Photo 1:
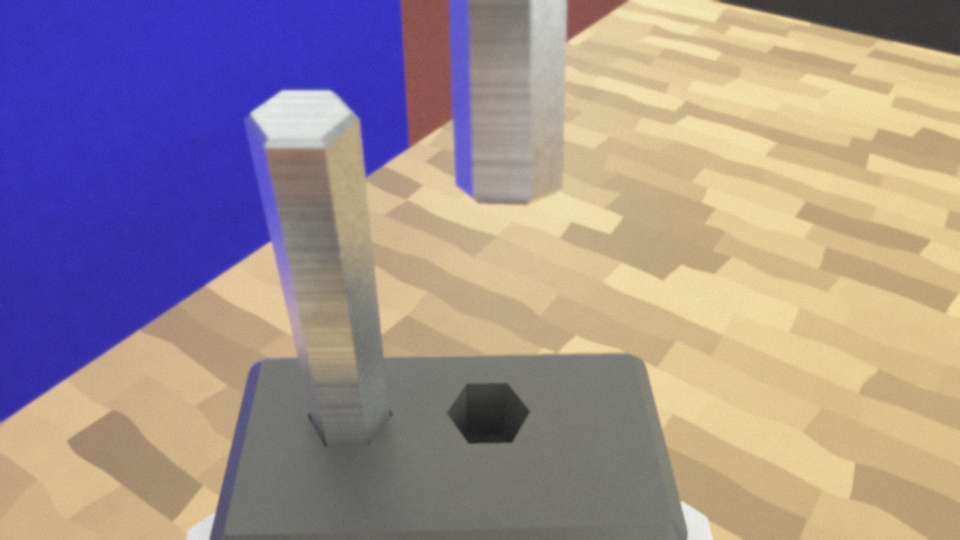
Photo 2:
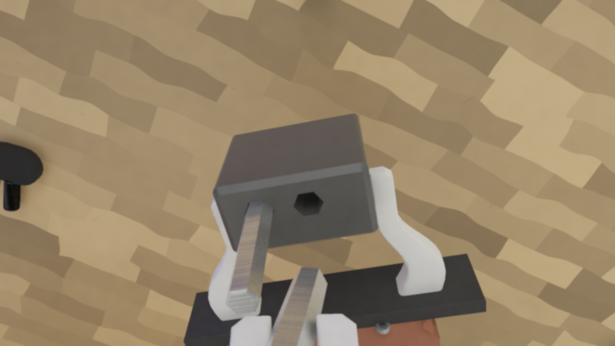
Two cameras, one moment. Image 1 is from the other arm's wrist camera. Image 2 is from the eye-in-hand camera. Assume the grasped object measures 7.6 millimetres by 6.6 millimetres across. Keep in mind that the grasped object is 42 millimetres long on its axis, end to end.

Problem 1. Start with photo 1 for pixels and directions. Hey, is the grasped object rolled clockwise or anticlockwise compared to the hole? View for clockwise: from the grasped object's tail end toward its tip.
clockwise
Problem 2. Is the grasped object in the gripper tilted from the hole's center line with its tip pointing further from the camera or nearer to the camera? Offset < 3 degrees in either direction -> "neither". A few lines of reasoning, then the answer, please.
If it were straight, the grasped object would be seen about 53° from end-on
It's seen about 74° from end-on
Its tail end leans 74 - 53 = 21° further from the camera, so its tip points nearer to the camera
So: nearer
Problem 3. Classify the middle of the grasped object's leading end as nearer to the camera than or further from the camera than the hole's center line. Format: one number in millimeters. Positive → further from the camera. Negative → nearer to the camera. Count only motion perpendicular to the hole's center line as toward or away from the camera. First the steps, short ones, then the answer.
Photo 1: tip at [508, 193], hole at [488, 412]
Photo 2: tip at [309, 281], hole at [308, 204]
Let g be the gap along the axis, d the offset away from photo 1's camera, and s the offset to the right in photo 1
s ≈ 0.7 mm
In photo 1 it looks 15.1 mm out along the axis: 0.59 g + 0.81 d - 0.01 s = 15.1
In photo 2 it looks 16.5 mm out along the axis: 0.55 g - 0.83 d - 0.11 s = 16.5
Solving: g = 27.8 mm, d = -1.6 mm
So: -1.6
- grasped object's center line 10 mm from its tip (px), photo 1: [507, 44]
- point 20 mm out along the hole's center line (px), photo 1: [495, 260]
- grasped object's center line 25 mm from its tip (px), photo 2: [292, 337]
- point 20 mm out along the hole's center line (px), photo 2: [306, 252]
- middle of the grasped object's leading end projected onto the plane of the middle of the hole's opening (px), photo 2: [311, 208]
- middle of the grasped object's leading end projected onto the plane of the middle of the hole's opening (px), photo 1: [494, 426]
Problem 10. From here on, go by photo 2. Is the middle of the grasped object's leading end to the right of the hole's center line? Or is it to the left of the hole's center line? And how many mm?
right, 0.9 mm
